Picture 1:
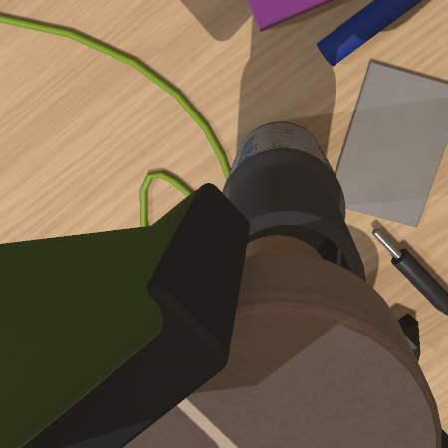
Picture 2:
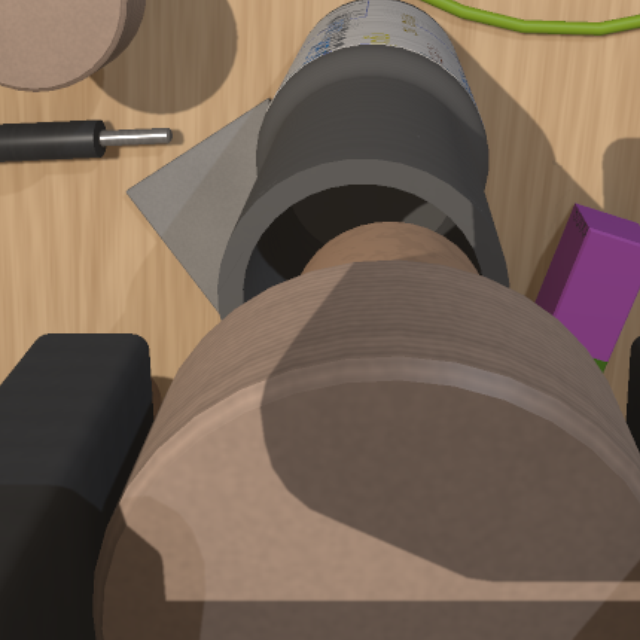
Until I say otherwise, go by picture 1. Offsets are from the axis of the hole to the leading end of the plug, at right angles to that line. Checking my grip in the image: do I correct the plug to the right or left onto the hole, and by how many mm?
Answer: Right, 2.1 mm
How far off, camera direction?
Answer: 2.4 mm too close to the camera.
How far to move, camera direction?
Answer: 2.4 mm away from the camera.
